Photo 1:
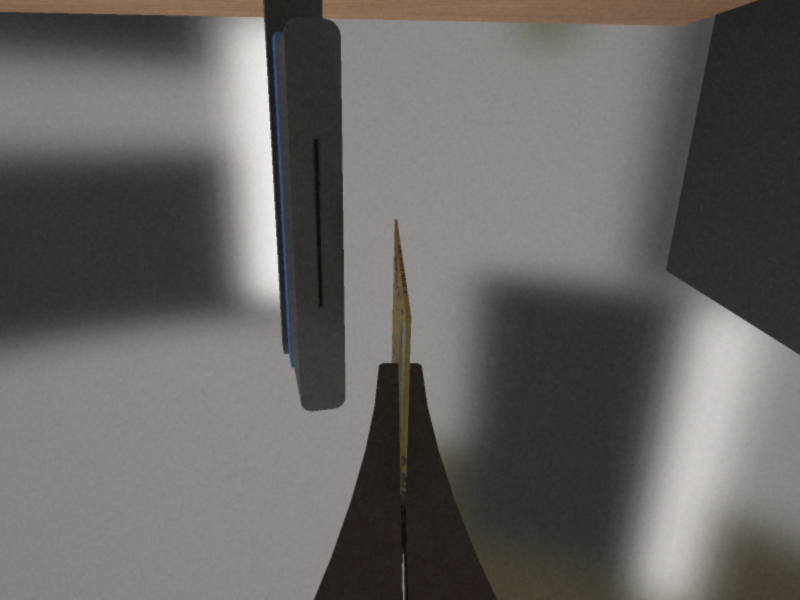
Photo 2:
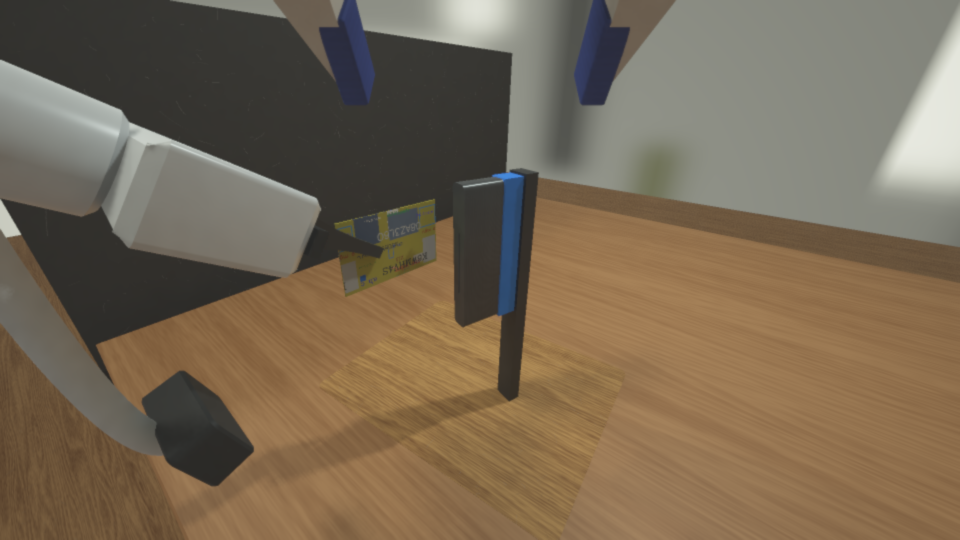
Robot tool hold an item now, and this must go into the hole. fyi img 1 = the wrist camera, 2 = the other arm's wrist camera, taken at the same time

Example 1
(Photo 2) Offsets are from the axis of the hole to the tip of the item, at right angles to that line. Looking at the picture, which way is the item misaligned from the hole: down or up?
Up
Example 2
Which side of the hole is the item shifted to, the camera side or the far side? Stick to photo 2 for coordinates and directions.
The far side, 10.6 mm.
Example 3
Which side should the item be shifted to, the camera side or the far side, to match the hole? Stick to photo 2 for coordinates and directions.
The camera side, 10.6 mm.
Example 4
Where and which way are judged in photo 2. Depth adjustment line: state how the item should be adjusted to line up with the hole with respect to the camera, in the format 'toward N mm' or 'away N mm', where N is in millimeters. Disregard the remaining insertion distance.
toward 10.6 mm
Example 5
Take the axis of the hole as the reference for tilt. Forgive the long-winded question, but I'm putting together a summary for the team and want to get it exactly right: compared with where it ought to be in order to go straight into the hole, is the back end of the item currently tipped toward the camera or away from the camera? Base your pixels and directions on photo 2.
Toward
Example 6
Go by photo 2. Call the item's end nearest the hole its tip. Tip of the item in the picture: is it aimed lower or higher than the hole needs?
higher
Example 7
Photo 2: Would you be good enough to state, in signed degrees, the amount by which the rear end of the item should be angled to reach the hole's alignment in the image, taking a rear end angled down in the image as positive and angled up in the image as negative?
-5.3°
